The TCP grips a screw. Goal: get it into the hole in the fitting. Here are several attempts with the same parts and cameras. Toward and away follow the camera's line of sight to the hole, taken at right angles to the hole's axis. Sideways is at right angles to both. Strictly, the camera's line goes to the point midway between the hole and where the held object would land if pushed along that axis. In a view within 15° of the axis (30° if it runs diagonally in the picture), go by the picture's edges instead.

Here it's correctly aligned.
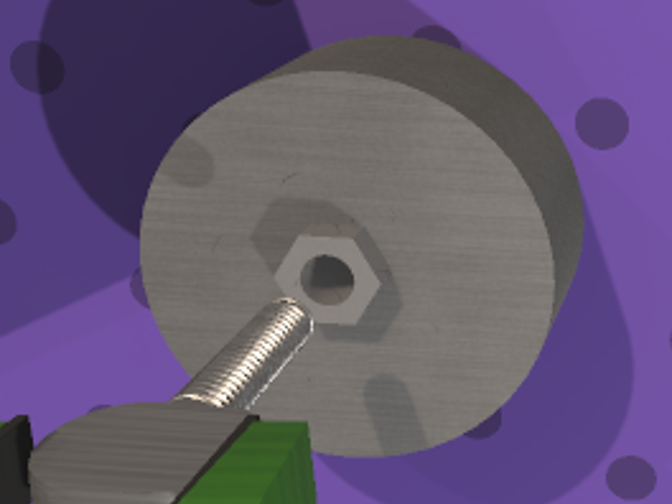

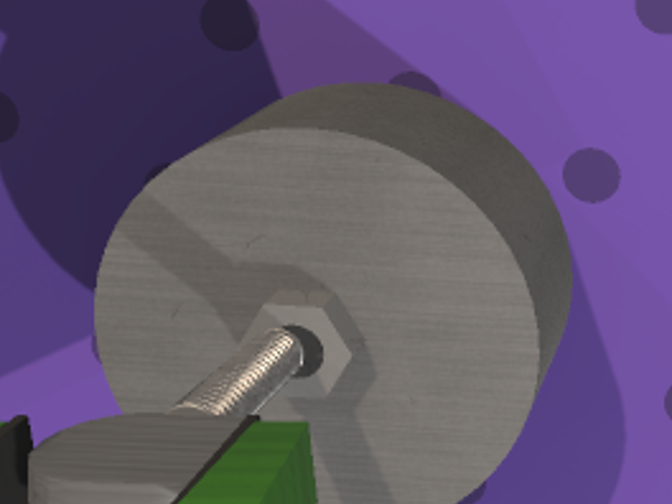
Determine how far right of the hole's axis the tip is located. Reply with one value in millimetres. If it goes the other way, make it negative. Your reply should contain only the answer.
-1.7

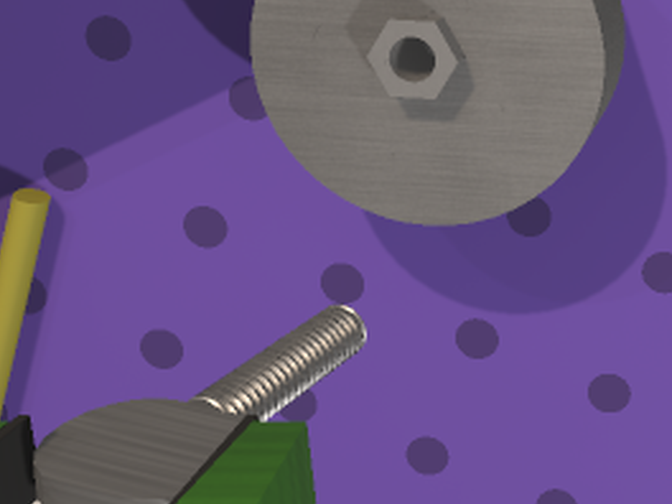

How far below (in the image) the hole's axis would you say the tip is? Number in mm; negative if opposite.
27.6

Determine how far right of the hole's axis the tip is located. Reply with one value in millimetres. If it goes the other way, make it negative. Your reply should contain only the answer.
6.1

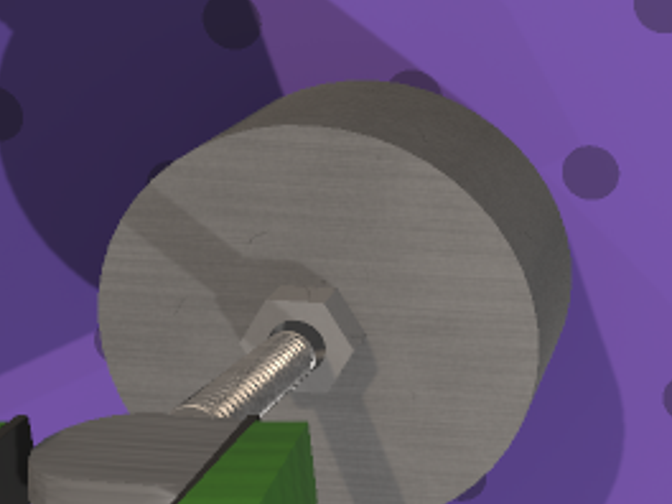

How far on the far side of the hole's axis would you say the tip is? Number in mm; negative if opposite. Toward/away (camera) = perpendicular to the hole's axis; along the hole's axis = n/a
0.1

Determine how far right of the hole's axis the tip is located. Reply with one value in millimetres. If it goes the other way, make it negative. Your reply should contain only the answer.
0.2

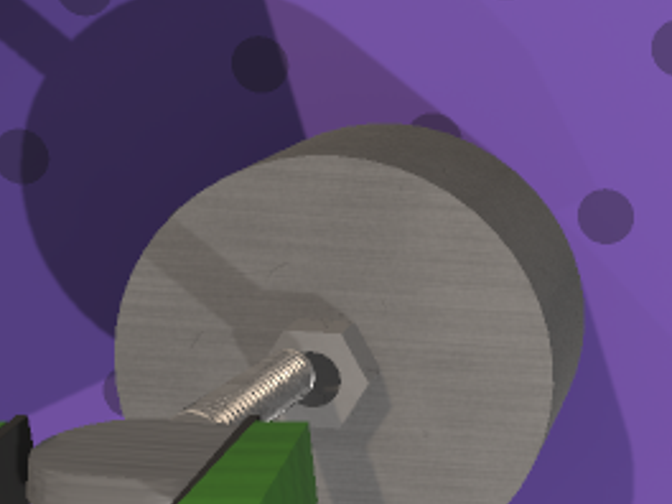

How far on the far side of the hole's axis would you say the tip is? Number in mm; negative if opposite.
0.5

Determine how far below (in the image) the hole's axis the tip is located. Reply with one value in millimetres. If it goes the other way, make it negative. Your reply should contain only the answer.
-2.7

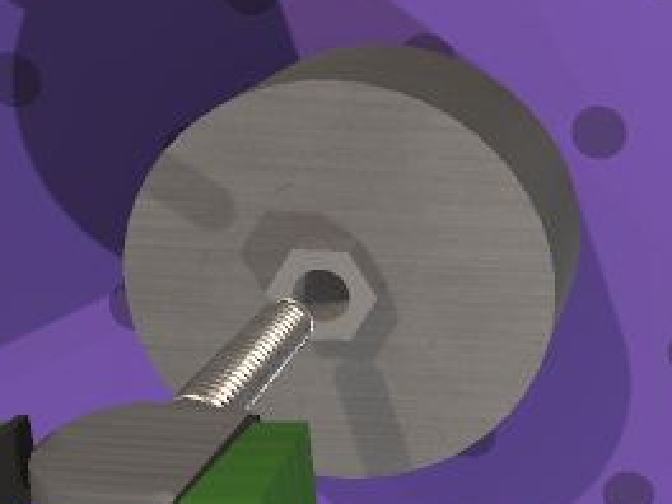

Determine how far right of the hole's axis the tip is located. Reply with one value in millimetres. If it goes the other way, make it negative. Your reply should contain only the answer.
-1.1
